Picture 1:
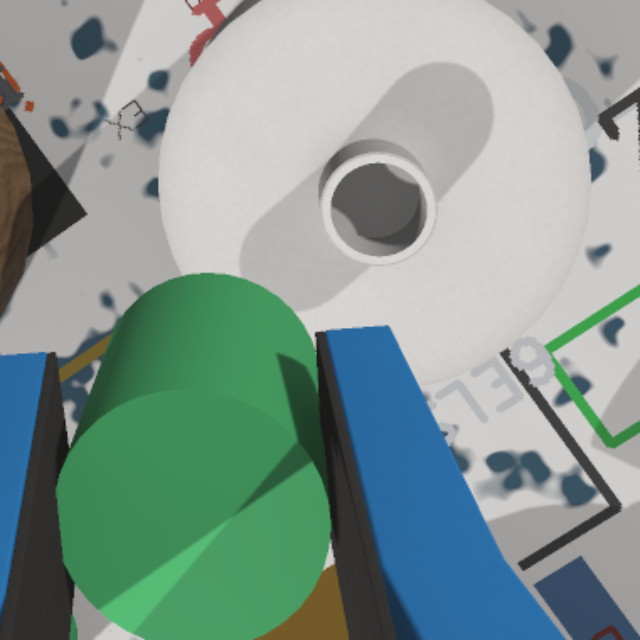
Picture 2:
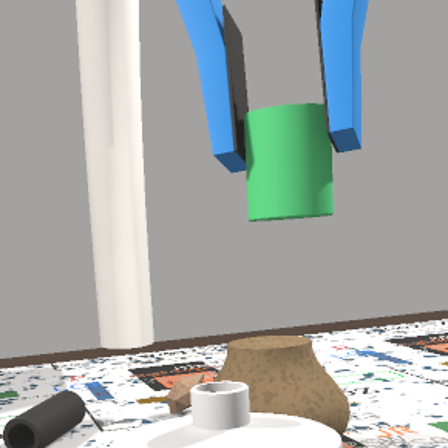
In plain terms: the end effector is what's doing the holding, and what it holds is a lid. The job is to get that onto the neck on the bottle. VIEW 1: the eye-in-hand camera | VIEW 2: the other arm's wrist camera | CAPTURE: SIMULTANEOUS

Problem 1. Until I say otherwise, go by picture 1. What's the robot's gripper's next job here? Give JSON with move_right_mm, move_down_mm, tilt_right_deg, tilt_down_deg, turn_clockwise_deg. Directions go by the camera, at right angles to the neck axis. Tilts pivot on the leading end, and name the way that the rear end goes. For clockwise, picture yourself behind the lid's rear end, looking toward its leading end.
{"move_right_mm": 17.9, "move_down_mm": -5.9, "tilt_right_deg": 0, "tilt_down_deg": -2, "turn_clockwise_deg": 0}
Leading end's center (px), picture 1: (211, 375)
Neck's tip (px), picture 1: (378, 209)
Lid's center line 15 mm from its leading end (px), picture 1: (199, 457)
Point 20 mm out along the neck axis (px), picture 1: (393, 256)
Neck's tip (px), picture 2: (219, 387)
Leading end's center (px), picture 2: (290, 218)
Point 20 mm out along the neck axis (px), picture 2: (214, 306)
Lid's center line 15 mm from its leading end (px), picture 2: (288, 152)
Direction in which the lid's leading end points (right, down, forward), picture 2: [0.07, 0.99, 0.15]
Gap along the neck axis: 39 mm
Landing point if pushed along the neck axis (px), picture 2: (297, 382)
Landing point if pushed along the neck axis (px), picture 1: (232, 253)
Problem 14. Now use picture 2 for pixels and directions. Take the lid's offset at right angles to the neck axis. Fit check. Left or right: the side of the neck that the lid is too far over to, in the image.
Right
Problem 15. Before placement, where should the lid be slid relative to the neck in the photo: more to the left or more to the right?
It should be slid more to the left.
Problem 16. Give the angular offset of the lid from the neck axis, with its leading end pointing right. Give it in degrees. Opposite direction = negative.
0
